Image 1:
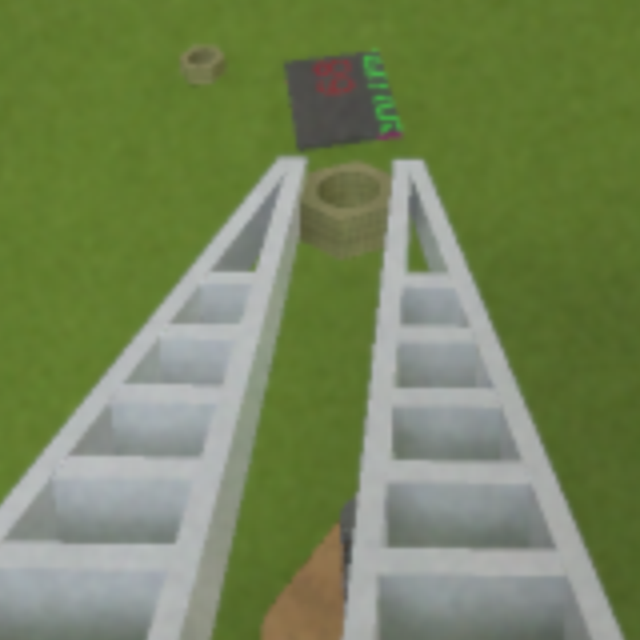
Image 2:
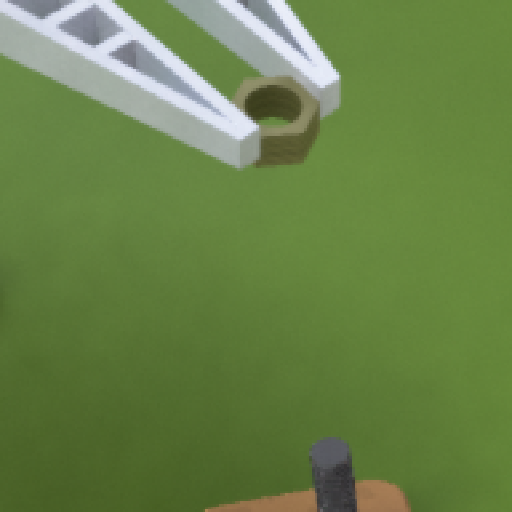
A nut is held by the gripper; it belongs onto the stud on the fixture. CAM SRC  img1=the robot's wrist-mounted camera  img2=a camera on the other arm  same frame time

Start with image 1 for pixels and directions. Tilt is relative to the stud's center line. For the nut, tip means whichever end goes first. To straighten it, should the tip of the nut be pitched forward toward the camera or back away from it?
The tip should be pitched back away from the camera.
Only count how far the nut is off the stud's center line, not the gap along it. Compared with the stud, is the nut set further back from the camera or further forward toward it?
Further forward
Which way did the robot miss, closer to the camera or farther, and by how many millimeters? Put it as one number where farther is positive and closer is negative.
-2.4 mm
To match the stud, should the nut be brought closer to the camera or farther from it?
Farther
